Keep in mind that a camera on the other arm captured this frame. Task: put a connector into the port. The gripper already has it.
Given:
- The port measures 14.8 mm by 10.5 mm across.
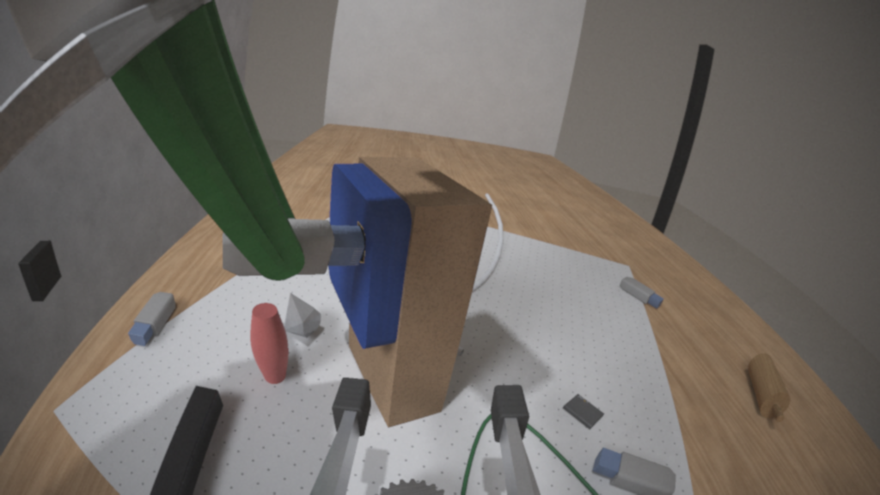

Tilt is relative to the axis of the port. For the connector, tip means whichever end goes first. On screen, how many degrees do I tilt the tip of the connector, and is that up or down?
5°, up
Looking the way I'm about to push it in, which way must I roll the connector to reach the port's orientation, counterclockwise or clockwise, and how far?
Counterclockwise, 17°.
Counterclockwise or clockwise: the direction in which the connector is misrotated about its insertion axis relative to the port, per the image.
clockwise
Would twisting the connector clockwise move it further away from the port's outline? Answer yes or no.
Yes
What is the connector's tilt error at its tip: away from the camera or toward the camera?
The tip is off by 5° away from the camera.
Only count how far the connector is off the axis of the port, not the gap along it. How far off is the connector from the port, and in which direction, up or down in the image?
1.3 mm down
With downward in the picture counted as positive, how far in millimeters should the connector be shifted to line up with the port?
-1.3 mm
